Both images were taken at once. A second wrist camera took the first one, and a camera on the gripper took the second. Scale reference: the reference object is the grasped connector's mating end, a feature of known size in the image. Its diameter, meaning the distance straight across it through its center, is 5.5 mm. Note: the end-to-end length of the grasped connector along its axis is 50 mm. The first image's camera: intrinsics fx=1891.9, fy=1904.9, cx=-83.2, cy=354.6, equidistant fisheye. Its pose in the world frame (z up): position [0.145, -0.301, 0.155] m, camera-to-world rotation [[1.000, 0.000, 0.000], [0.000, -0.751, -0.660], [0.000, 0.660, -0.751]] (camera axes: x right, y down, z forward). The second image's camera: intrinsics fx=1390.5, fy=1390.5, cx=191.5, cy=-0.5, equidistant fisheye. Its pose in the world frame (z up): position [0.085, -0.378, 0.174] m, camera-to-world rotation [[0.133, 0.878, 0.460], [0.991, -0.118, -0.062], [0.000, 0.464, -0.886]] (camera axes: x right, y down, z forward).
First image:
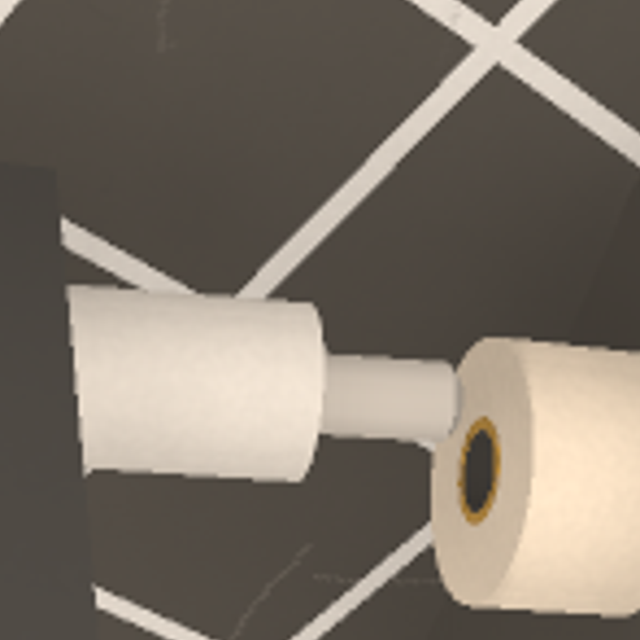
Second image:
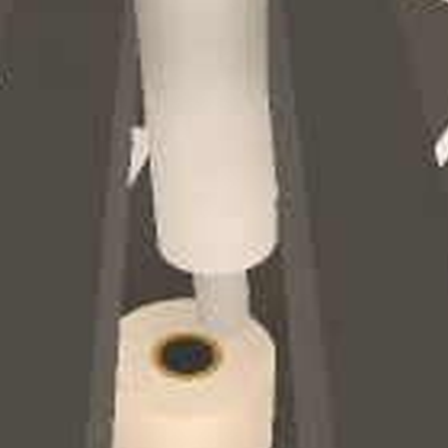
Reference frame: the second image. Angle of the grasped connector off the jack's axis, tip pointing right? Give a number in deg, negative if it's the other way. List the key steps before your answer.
Tip at [223, 322]
30 mm back along its center line: [206, 76]
If it were straight, that would be at [227, 80]
The difference has a component of 21.1 px left
At about 10.57 px/mm, that's 21.1 / 10.57 = 2.0 mm
Its rear end leans asin(2.0 / 30) = 4° that way, so its tip points right
So: 4
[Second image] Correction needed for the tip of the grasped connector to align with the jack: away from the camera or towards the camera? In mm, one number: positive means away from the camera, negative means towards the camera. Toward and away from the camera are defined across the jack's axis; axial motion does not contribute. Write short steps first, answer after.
The second image: tip at [223, 322], jack at [187, 355]
The first image: tip at [454, 403], jack at [479, 471]
Let g be the gap along the axis, d the offset away from the second image's camera, and s the offset to the right in the second image
s ≈ 3.8 mm
In the second image it looks 3.6 mm out along the axis: 0.74 g + 0.67 d - 0.01 s = 3.6
In the first image it looks -4.5 mm across the axis (down is positive): -0.69 d - 0.72 s = -4.5
Solving: g = 2.6 mm, d = 2.6 mm
So: -2.6
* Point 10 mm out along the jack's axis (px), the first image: [346, 458]
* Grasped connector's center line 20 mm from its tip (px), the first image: [173, 383]
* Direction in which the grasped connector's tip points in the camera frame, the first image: [1.00, 0.07, 0.02]
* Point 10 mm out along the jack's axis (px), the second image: [186, 283]
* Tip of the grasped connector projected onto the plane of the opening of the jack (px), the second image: [223, 340]
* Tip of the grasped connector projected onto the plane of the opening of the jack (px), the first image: [489, 406]
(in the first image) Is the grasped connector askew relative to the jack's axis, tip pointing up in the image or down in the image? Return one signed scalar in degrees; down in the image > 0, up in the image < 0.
-2
